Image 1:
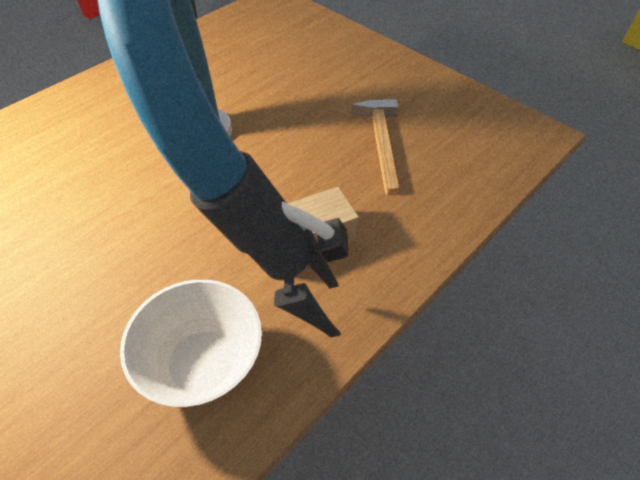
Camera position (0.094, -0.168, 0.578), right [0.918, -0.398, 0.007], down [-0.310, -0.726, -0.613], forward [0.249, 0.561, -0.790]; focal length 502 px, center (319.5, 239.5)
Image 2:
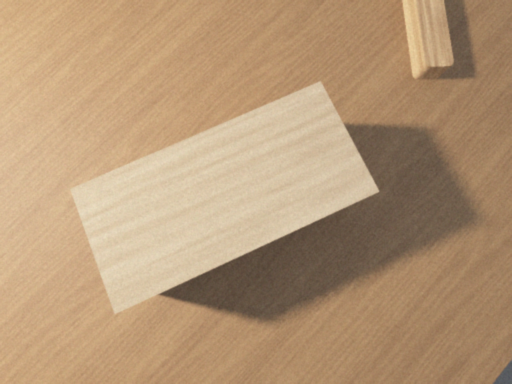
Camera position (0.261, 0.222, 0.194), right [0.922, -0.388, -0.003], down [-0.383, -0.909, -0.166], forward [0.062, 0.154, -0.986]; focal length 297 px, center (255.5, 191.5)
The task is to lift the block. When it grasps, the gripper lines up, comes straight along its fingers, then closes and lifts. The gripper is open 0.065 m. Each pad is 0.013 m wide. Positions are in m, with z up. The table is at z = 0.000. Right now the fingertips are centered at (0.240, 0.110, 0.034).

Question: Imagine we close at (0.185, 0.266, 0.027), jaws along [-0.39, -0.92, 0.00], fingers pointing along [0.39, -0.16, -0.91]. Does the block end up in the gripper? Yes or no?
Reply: No
